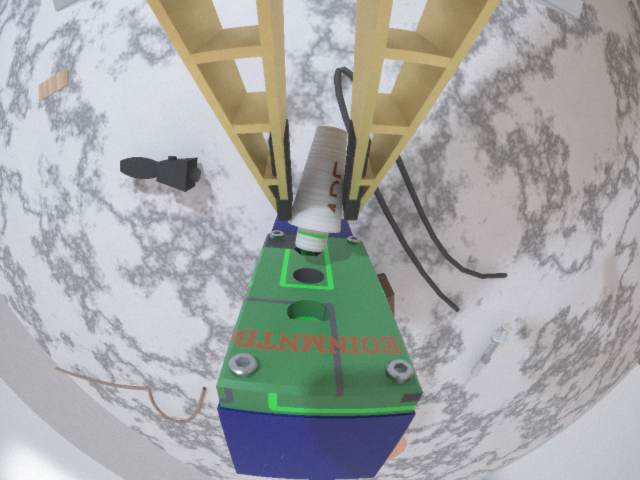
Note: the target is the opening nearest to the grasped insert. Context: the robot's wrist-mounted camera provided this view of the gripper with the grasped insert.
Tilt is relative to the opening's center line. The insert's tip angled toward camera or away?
toward
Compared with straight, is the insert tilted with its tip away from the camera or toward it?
It's tilted with its tip toward the camera.
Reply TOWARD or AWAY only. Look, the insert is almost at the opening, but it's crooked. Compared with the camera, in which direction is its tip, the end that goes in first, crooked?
TOWARD
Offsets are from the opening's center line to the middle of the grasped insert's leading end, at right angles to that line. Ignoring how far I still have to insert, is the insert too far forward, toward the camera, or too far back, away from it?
It's too far back.
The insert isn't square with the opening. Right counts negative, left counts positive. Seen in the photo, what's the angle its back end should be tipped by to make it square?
5.5°
